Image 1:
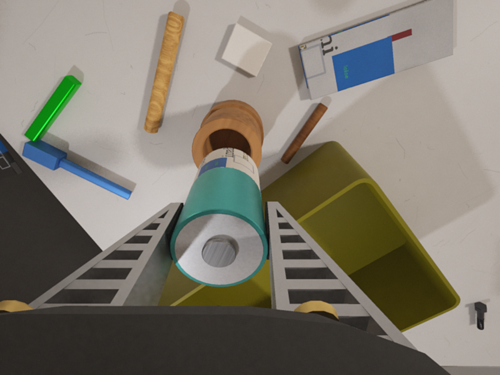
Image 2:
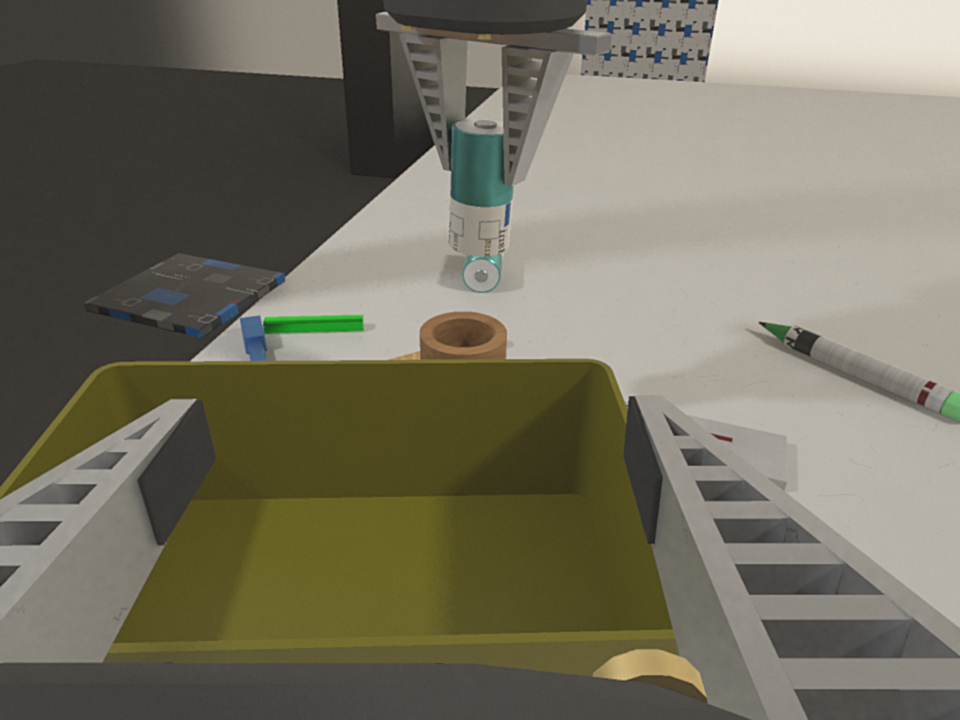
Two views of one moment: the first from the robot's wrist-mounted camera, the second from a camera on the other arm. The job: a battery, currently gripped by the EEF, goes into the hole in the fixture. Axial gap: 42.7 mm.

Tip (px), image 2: (478, 244)
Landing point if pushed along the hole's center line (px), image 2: (477, 331)
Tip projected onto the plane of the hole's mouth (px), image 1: (235, 146)
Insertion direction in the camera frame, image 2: [-0.02, 0.85, 0.52]
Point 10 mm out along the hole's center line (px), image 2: (463, 311)

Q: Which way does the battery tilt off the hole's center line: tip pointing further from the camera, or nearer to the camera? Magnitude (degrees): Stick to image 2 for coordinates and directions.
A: 1° further

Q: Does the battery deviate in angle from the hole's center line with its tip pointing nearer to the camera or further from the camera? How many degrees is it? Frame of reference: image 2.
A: 1° further

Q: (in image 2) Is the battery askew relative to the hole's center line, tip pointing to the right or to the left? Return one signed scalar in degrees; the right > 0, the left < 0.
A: -2

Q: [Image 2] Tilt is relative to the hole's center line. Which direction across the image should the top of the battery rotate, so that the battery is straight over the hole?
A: Left
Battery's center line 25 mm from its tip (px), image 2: (481, 188)
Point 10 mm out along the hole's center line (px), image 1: (224, 159)
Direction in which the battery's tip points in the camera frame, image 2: [-0.05, 0.84, 0.54]

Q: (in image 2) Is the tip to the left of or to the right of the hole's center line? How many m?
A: 0.0064 m right

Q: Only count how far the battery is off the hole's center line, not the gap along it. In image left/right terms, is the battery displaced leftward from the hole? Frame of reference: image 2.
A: No
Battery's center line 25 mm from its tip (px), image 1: (224, 205)
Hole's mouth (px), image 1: (226, 153)
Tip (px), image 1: (228, 176)
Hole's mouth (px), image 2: (463, 331)
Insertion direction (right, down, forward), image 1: [0.02, -0.44, 0.90]
